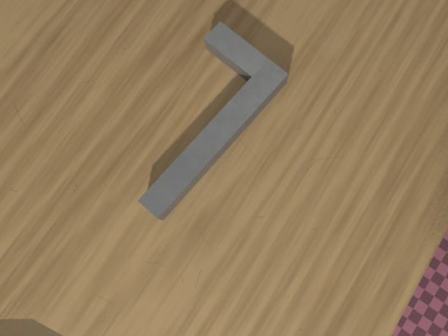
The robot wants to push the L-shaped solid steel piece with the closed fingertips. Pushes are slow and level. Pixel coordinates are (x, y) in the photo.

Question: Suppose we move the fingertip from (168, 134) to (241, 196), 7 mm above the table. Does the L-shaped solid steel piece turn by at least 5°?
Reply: Yes
